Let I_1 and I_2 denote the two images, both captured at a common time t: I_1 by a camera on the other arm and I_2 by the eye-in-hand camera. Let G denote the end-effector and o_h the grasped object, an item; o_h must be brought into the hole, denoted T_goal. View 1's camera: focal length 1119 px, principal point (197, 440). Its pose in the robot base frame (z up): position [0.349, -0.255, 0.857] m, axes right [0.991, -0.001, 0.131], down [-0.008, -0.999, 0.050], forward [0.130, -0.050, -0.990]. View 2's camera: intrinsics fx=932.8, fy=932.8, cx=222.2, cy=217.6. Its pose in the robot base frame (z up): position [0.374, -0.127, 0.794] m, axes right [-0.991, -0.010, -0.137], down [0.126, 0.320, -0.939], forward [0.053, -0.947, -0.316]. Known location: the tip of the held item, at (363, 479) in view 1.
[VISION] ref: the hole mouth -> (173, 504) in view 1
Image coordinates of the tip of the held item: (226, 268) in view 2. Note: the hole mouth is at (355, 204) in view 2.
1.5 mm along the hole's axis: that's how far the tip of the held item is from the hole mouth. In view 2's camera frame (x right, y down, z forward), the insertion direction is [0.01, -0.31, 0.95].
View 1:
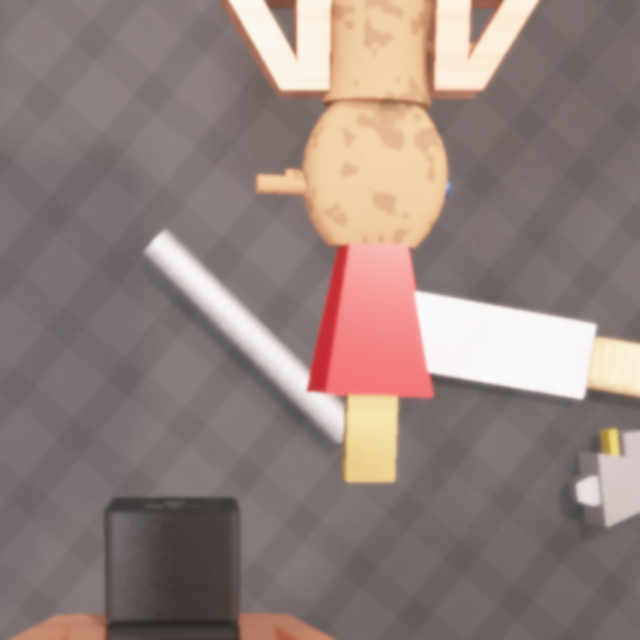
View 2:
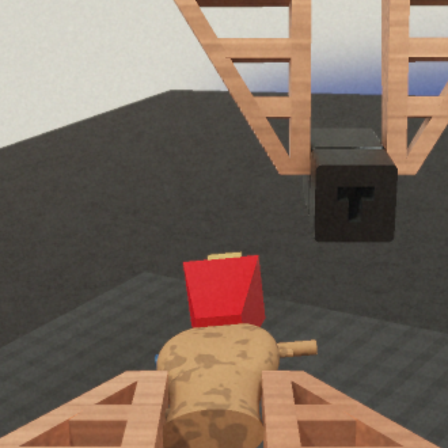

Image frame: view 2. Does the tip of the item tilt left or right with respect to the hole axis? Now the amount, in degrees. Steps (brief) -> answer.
Tip at (226, 268)
50 mm back along its center line: (211, 434)
If it were straight, that would be at (223, 435)
The difference has a component of 11.2 px left
At about 9.12 px/mm, that's 11.2 / 9.12 = 1.2 mm
Its rear end leans asin(1.2 / 50) = 1° that way, so its tip points right
=> 1° right
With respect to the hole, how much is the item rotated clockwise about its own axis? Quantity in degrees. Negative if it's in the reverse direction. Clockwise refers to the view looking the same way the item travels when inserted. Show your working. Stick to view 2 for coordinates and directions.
Across its tip, its midline runs from (210, 269) to (242, 266)
Matched to the hole, that would run from (210, 268) to (243, 268)
So it's rolled about 6° counterclockwise
=> -6
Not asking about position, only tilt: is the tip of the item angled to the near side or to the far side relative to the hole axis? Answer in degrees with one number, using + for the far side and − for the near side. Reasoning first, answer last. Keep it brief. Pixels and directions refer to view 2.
If it were straight, the item would be seen about 21° from end-on
It's seen about 21° from end-on
Its rear end leans 21 - 21 = 0°
=> 0
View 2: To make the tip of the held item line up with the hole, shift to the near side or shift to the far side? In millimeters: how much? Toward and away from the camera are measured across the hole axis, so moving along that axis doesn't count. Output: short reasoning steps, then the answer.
View 2: tip at (226, 268), hole at (355, 204)
View 1: tip at (363, 479), hole at (173, 504)
Let g be the gap along the axis, d the offset away from view 2's camera, and s the offset to the right in view 2
s ≈ -21.9 mm
In view 2 it looks 1.7 mm out along the axis: 0.32 g + 0.92 d + 0.22 s = 1.7
In view 1 it looks 2.7 mm out along the axis: 0.99 g + 0.11 d - 0.02 s = 2.7
Solving: g = 1.6 mm, d = 6.5 mm
=> 6.5 mm to the near side
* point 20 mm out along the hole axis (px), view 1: (173, 301)
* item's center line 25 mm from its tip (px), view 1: (371, 245)
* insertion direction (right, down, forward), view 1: [0.00, 1.00, 0.06]
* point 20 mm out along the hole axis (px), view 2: (373, 247)
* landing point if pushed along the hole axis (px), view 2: (226, 264)
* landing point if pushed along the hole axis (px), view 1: (363, 493)
